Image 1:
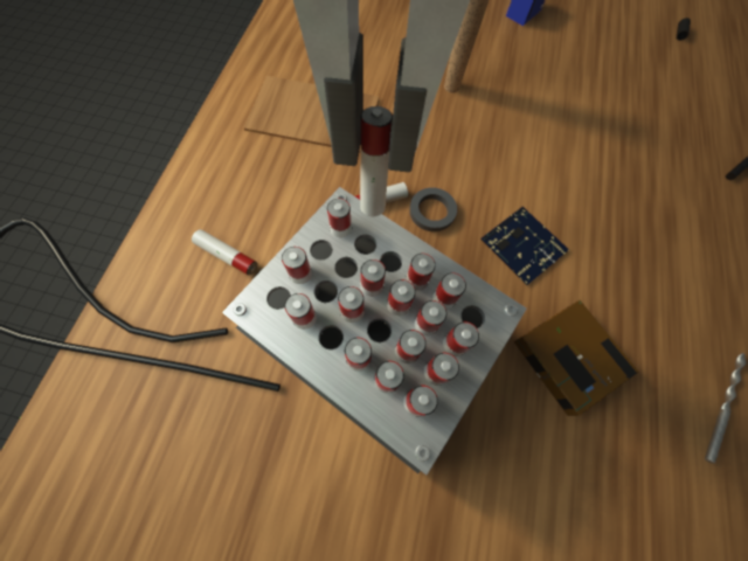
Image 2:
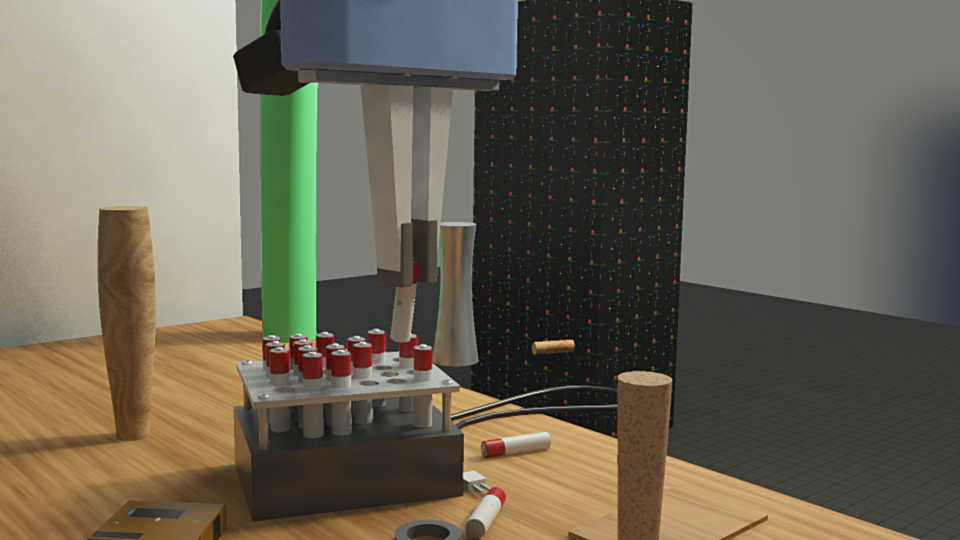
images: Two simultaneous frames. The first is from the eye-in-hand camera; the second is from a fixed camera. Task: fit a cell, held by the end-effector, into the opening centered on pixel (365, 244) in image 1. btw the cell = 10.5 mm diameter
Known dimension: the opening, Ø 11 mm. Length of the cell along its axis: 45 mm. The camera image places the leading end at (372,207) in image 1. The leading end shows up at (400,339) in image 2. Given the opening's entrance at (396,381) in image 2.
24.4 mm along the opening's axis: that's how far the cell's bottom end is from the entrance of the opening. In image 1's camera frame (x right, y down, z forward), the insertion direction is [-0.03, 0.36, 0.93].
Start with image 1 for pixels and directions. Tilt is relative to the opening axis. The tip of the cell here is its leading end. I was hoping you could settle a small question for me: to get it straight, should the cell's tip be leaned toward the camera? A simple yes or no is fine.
No
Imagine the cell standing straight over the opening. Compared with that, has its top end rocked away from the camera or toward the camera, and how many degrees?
Away from the camera, 8 degrees.
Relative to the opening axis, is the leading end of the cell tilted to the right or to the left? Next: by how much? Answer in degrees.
0°
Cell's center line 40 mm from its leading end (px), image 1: (376,126)
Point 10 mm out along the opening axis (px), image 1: (365,234)
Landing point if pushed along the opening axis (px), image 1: (371,235)
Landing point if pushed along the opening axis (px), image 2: (400,383)
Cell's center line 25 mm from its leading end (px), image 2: (405,294)
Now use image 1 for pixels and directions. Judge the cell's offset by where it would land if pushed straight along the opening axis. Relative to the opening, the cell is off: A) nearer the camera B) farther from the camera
B
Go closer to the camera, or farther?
Closer.
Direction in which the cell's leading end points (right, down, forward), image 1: [-0.03, 0.49, 0.87]
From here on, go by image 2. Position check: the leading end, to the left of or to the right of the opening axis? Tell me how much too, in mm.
Right, 2.1 mm
